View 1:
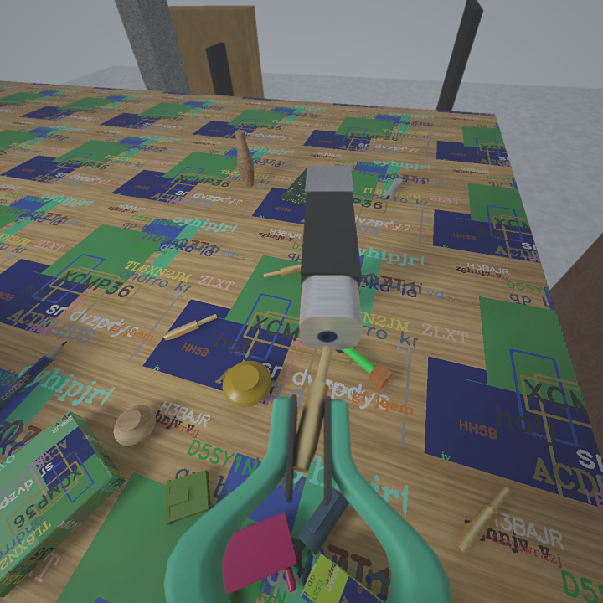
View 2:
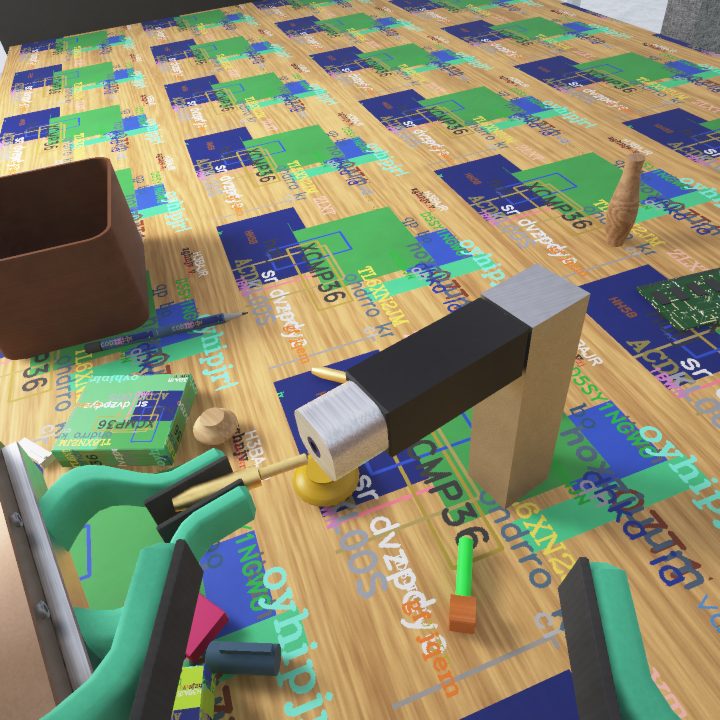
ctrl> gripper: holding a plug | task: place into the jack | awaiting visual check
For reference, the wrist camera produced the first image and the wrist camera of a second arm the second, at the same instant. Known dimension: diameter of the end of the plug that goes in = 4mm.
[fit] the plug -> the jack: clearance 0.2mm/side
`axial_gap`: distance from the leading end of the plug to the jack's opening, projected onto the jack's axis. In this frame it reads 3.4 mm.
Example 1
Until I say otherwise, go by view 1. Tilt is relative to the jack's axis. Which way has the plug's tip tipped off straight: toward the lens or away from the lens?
Away from the lens, by 5°.
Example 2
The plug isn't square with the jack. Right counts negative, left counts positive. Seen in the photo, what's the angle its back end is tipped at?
11°
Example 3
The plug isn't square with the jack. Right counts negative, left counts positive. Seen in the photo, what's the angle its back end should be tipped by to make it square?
-11°
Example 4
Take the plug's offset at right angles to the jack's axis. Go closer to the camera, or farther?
Closer.
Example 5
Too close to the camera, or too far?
Too far.
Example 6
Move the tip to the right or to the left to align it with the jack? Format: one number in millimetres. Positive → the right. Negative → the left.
0
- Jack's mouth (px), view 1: x=327, y=336
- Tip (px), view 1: x=328, y=347
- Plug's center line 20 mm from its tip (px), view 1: x=318, y=391
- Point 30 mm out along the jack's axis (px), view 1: x=327, y=408
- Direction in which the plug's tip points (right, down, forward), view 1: [0.25, -0.70, 0.67]
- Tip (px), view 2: x=307, y=458
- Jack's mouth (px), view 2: x=314, y=447
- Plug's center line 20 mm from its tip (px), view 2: x=252, y=477
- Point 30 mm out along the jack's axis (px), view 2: x=237, y=491
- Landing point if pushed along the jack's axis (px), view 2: x=316, y=453
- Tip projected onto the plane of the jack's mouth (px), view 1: x=328, y=340
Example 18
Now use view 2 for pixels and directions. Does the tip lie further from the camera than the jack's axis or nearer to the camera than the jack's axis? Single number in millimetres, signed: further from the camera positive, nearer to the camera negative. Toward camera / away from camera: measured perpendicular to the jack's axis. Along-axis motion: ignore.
2
